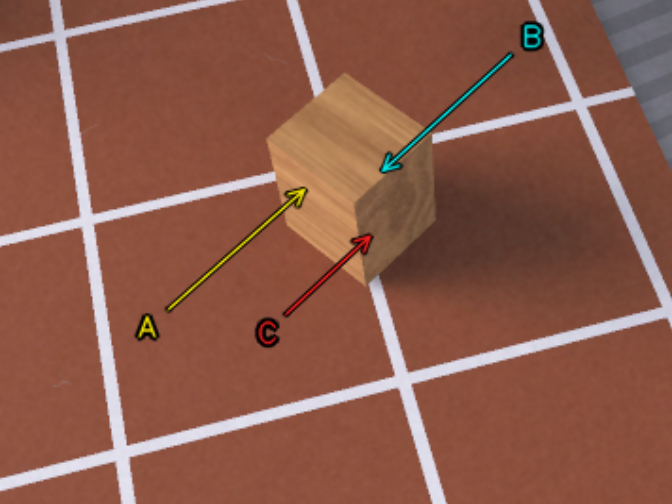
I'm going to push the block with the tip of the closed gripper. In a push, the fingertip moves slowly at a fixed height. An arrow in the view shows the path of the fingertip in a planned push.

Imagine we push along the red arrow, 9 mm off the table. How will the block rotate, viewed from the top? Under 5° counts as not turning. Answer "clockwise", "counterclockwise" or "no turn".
counterclockwise
